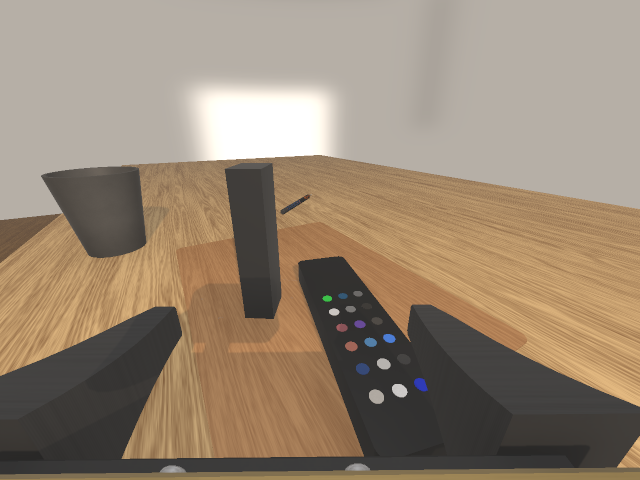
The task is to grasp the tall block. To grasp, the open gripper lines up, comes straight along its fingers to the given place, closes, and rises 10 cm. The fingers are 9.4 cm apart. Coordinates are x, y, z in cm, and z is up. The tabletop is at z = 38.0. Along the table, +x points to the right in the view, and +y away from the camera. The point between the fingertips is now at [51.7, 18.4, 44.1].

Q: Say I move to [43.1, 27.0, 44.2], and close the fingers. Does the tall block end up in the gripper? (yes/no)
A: no

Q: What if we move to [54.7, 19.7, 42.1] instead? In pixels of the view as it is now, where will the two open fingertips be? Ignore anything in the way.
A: [263, 337] and [457, 335]

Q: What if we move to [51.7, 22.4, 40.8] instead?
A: [223, 319] and [381, 318]

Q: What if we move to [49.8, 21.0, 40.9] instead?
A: [180, 336] and [352, 334]

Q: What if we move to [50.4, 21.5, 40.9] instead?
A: [193, 329] and [360, 328]
